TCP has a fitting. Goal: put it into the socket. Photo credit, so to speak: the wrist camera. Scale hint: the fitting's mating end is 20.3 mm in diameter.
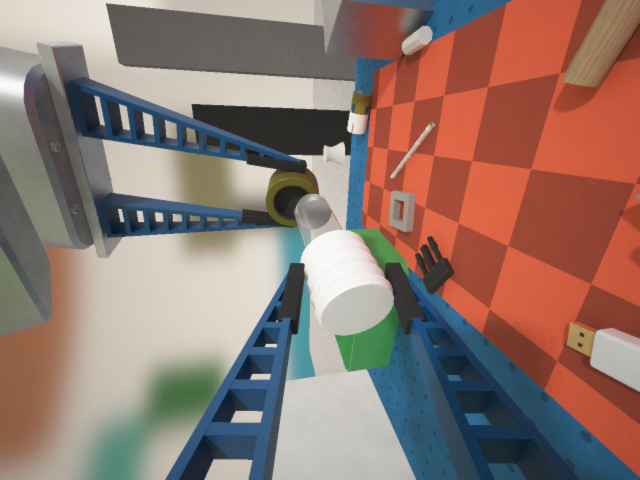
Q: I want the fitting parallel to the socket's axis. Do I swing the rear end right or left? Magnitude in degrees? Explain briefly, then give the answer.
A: Tip at (310, 205)
50 mm back along its center line: (333, 257)
If it were straight, that would be at (313, 255)
The difference has a component of 19.9 px right
At about 2.09 px/mm, that's 19.9 / 2.09 = 9.5 mm
Its rear end leans asin(9.5 / 50) = 11° that way, so its tip points left
=> left, 11°
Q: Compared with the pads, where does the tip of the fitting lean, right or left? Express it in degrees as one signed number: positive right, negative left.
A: -16
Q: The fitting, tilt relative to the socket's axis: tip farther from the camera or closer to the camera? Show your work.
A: Tip at (310, 205)
50 mm back along its center line: (333, 257)
If it were straight, that would be at (313, 255)
The difference has a component of 2.9 px farther from the camera
At about 1.63 px/mm, that's 2.9 / 1.63 = 1.8 mm
Its rear end leans asin(1.8 / 50) = 2° that way, so its tip points closer to the camera
=> closer
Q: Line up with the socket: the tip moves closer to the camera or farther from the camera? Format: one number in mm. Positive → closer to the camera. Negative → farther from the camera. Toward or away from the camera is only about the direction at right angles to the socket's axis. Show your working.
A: Tip at (310, 205), socket at (293, 203)
Gap along the axis ≈ 3.0 mm
Pushed straight in, it lands at (310, 202)
Its miss has a component of 0.8 px closer to the camera
Scale that way ≈ 1.42 px/mm
Offset = 0.8 / 1.42 = 0.6 mm
=> -0.6
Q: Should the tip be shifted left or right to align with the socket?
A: left
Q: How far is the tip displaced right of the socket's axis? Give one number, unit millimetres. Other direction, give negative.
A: 10.7
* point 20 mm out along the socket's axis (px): (292, 220)
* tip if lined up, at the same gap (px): (293, 206)
